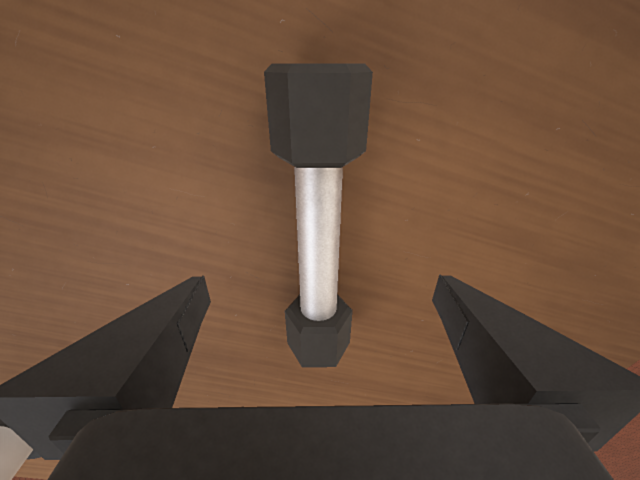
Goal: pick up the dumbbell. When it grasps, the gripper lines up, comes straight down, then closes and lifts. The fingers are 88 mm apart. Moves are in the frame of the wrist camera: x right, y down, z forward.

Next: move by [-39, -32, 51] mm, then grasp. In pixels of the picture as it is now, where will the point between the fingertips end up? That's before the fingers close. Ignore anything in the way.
[252, 217]

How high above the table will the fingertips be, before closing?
15 mm

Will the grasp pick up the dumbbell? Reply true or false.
false

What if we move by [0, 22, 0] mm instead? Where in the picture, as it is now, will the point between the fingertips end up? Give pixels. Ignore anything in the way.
[322, 344]

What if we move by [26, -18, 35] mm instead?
[372, 241]
